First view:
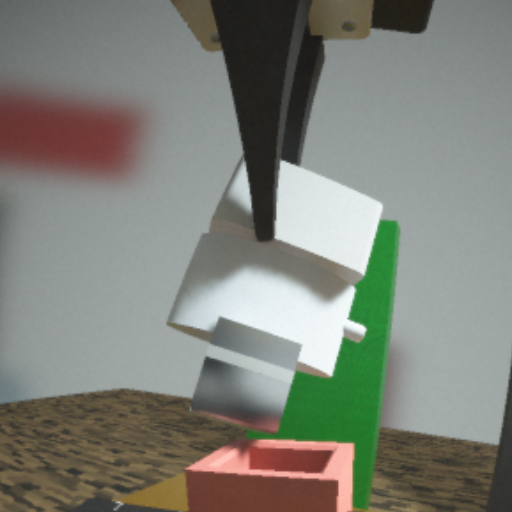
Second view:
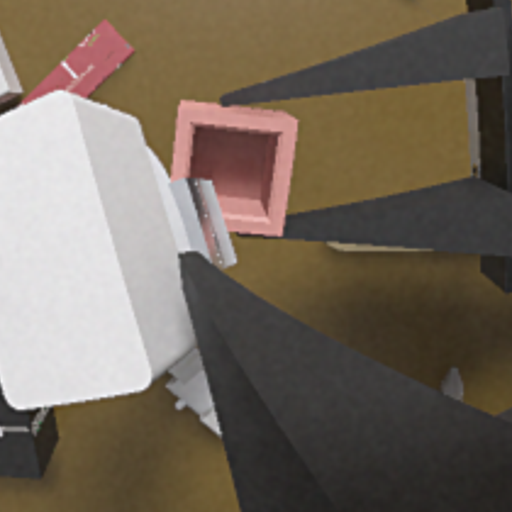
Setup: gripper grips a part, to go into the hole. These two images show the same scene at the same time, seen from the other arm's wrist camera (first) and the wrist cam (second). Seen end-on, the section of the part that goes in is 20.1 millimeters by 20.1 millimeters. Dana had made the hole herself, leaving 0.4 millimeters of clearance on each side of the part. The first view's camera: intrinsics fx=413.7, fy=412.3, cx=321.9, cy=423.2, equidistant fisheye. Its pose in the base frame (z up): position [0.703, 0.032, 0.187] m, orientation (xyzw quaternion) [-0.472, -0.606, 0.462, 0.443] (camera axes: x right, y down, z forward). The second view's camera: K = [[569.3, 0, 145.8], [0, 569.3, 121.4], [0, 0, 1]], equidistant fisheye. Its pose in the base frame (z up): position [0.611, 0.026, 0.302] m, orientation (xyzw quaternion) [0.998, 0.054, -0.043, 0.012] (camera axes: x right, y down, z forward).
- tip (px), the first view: (228, 423)
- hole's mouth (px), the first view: (278, 455)
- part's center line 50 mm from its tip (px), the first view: (286, 243)
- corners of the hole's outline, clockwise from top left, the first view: (213, 465), (248, 442), (333, 446), (318, 471)
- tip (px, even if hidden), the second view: (186, 233)
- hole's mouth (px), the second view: (231, 173)
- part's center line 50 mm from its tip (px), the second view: (92, 248)
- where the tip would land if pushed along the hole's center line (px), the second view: (187, 228)
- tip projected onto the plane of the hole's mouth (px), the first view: (229, 442)
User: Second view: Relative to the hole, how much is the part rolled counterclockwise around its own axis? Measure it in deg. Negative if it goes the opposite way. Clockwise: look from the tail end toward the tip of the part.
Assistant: 26.8
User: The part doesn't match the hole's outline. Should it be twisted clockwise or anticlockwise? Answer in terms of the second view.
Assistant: clockwise
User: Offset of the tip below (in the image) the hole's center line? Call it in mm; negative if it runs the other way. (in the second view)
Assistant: 14.0
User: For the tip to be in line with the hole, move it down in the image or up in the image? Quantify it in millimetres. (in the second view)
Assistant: up, 14.0 mm
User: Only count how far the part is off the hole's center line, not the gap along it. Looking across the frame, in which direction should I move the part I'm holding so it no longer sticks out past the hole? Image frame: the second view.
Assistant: To the right.
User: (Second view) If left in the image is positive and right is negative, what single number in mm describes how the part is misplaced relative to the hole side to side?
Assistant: +10.7 mm
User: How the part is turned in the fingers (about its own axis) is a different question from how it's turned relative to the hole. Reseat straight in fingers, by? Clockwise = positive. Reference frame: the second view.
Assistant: +15.3°
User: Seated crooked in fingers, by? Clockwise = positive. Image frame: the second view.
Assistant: -15.3°
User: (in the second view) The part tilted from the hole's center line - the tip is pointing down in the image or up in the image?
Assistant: down
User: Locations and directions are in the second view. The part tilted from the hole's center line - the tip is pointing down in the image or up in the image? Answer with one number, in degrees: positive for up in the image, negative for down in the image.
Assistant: -13.8
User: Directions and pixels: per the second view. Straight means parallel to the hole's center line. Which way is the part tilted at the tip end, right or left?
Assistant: Right
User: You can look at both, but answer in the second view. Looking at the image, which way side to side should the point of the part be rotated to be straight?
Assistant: Left
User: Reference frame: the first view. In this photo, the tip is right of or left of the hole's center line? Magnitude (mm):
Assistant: left, 11.1 mm
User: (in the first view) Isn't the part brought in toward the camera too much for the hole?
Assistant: No
